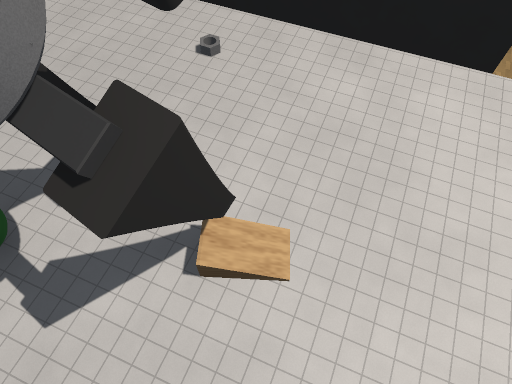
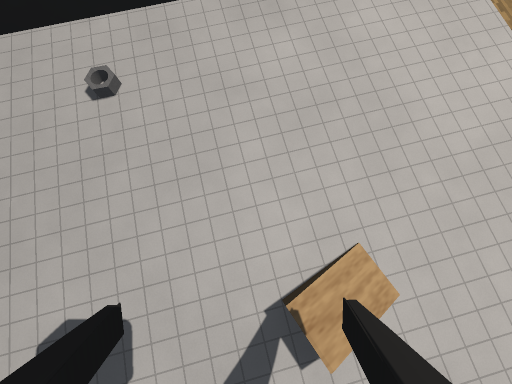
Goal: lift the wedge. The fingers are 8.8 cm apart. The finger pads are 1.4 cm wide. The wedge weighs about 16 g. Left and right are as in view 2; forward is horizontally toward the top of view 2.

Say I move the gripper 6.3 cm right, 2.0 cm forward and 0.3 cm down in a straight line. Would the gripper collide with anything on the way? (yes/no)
no
